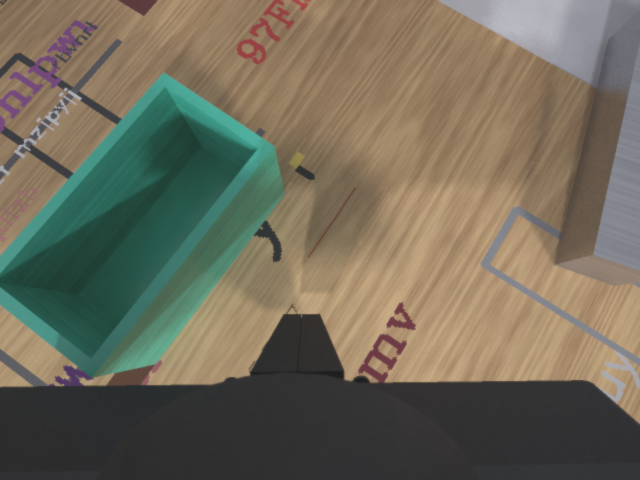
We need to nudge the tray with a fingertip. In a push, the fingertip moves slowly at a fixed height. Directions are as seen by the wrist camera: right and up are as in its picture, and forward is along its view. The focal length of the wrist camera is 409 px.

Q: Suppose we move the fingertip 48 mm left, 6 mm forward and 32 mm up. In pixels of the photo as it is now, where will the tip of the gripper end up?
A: (185, 246)

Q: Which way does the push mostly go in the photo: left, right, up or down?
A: left

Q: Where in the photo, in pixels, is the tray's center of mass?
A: (163, 233)

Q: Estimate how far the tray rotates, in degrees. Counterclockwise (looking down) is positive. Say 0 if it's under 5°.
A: 0

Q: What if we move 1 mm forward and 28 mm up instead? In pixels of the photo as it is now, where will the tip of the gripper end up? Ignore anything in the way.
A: (302, 258)
